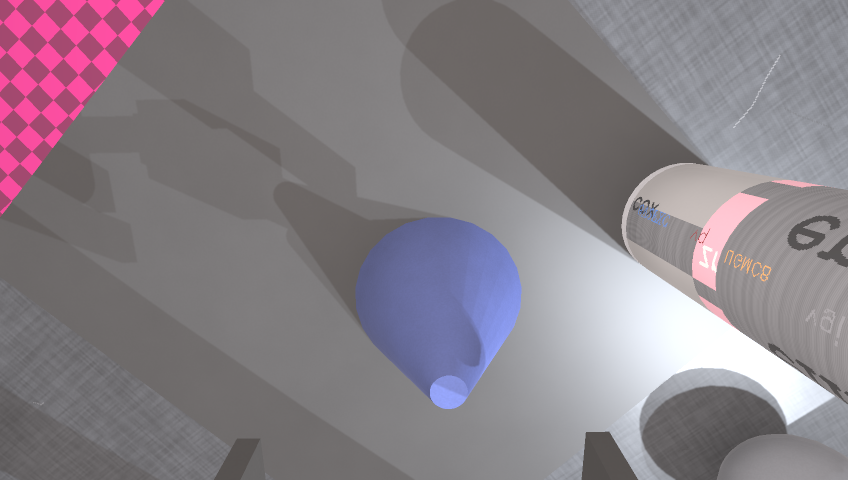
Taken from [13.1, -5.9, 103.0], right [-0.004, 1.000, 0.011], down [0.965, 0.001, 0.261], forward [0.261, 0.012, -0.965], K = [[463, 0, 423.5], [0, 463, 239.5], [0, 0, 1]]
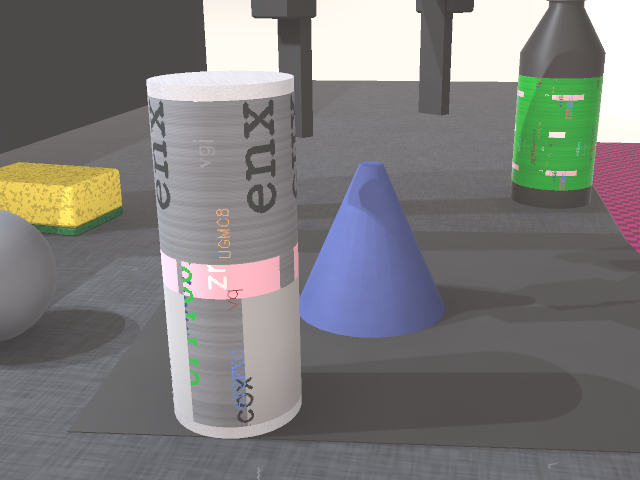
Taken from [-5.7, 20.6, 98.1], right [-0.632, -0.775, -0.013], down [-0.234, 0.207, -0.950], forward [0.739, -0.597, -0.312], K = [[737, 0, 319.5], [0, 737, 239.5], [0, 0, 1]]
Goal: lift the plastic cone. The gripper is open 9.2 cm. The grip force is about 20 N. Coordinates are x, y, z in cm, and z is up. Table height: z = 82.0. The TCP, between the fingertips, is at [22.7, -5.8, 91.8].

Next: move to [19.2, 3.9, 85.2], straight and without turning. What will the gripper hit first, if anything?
The can
